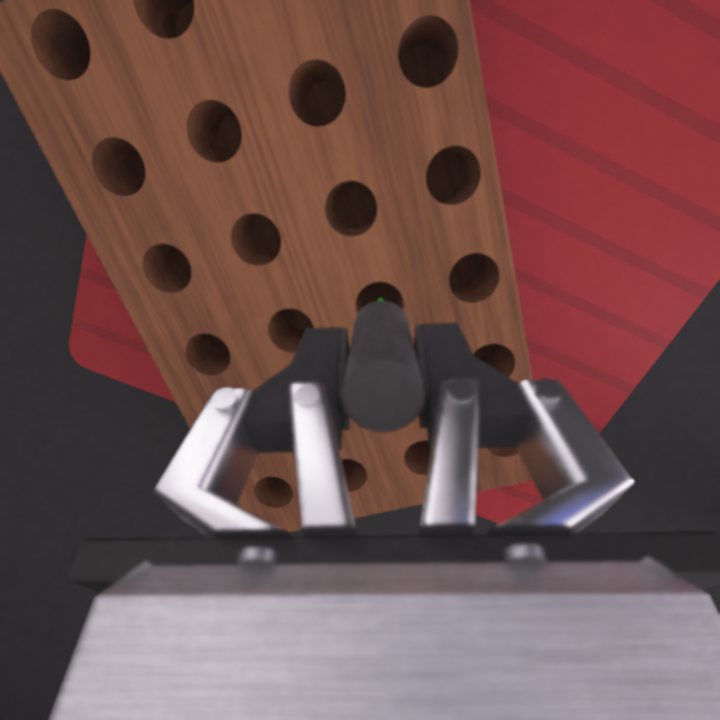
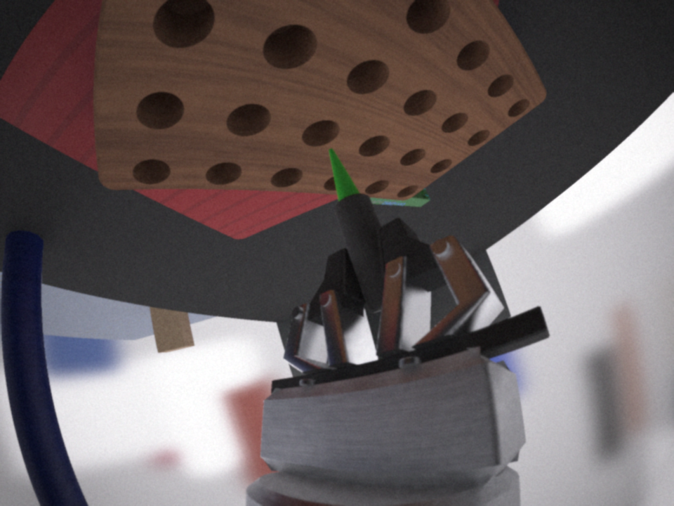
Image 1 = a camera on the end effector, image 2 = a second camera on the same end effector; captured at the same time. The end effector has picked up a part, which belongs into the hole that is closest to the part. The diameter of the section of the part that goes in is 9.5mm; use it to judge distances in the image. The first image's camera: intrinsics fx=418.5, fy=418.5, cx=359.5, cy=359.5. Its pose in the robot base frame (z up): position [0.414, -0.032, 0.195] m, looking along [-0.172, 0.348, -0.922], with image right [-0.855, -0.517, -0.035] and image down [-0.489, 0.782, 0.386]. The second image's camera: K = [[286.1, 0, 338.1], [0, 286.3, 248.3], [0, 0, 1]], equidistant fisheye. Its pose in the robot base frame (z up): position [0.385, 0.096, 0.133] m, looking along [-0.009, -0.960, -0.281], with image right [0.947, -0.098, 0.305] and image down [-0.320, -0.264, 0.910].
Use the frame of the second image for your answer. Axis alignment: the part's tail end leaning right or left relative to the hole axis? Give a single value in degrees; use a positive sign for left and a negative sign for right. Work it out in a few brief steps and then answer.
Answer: Tip at [330, 149]
50 mm back along its center line: [372, 259]
If it were straight, that would be at [372, 259]
The difference has a component of 0.4 px right
At about 2.81 px/mm, that's 0.4 / 2.81 = 0.1 mm
Its tail end leans asin(0.1 / 50) = 0° that way
Answer: 0
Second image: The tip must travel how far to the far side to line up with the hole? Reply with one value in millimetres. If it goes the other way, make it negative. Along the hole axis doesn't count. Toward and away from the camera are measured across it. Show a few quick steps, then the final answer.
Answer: The second image: tip at [330, 149], hole at [320, 133]
The first image: tip at [380, 301], hole at [379, 305]
Let g be the gap along the axis, d the offset away from the second image's camera, and s the offset to the right in the second image
s ≈ 1.5 mm
In the second image it looks 7.9 mm out along the axis: 0.78 g + 0.63 d = 7.9
In the first image it looks -1.5 mm out along the axis: 0.26 g - 0.84 d - 0.47 s = -1.5
Solving: g = 7.5 mm, d = 3.3 mm
Answer: -3.3
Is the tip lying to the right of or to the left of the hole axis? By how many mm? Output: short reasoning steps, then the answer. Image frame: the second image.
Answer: Tip at [330, 149], hole at [320, 133]
Gap along the axis ≈ 7.5 mm
Pushed straight in, it lands at [325, 136]
Its miss has a component of 3.4 px right
Scale that way ≈ 2.33 px/mm
Offset = 3.4 / 2.33 = 1.5 mm
Answer: 1.5 mm right
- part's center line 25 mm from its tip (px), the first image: [381, 324]
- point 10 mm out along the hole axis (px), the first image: [379, 313]
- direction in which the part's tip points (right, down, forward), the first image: [0.04, -0.39, 0.92]
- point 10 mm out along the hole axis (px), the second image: [327, 151]
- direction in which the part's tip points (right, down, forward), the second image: [-0.31, -0.91, 0.28]
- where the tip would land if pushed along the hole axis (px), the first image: [380, 295]
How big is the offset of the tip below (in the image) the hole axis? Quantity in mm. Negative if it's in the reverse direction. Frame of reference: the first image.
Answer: -3.6
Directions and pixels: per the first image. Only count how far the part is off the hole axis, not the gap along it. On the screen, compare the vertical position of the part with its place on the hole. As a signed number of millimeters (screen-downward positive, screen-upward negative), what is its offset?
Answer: -3.6 mm
